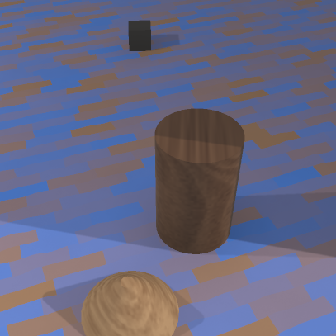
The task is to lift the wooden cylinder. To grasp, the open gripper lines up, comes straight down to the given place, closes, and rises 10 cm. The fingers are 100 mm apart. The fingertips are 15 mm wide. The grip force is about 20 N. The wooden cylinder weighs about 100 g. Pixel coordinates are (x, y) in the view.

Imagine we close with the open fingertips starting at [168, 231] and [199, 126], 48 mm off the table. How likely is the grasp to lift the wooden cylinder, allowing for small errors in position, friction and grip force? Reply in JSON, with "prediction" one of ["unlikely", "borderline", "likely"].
{"prediction": "likely"}
